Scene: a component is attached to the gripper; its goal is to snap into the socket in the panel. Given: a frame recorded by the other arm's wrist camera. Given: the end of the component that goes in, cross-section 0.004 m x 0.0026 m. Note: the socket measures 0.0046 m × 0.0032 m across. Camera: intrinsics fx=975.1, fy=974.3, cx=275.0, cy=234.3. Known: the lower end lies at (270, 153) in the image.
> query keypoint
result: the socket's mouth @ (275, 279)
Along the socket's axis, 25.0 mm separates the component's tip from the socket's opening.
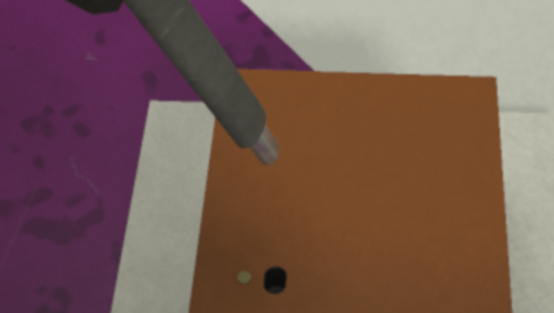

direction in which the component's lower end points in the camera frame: [0.44, 0.53, 0.73]
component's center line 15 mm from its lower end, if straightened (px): (265, 73)
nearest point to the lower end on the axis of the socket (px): (268, 179)
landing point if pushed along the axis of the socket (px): (276, 255)
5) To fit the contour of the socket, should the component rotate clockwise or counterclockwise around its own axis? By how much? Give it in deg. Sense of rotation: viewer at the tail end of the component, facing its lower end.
2° counterclockwise
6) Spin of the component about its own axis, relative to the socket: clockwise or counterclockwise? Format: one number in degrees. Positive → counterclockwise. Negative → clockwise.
-2
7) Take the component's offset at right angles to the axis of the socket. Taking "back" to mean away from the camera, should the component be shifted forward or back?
forward
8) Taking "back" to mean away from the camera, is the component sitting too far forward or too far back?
too far back
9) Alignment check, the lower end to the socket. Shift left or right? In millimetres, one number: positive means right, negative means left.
-0.5
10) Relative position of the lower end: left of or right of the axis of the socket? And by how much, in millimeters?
0.5 mm right
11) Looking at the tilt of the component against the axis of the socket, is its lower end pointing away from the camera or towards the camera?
towards
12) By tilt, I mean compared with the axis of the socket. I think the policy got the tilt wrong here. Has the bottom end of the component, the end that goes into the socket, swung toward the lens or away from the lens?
toward
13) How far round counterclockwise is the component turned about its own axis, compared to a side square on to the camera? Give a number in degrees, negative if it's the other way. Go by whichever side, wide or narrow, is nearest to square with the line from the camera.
-33
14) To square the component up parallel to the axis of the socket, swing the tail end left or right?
right
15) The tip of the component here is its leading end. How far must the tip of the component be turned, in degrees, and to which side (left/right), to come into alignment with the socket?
24 degrees, left
